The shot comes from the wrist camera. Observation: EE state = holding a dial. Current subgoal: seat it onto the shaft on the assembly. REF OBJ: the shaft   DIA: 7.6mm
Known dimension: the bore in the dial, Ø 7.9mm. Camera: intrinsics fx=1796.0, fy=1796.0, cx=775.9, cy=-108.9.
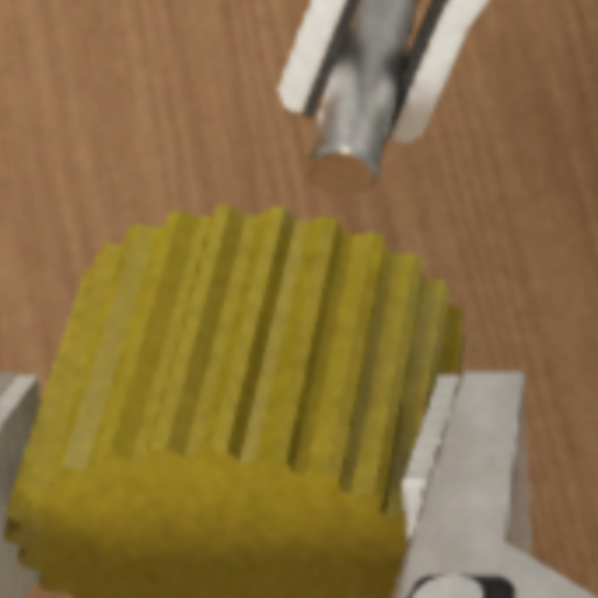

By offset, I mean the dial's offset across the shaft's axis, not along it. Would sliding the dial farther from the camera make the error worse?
No
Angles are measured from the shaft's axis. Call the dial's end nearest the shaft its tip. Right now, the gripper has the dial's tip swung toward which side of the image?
Left
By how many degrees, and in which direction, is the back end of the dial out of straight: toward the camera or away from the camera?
6°, away from the camera
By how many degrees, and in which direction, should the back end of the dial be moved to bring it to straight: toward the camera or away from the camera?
6°, toward the camera
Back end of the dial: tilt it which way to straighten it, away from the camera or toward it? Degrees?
Toward the camera, 6°
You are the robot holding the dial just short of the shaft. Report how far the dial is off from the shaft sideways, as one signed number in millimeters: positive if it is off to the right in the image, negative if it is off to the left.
-2.3 mm
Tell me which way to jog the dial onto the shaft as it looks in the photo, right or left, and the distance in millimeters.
Right, 2.3 millimeters
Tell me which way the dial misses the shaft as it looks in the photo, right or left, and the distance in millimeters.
Left, 2.3 millimeters
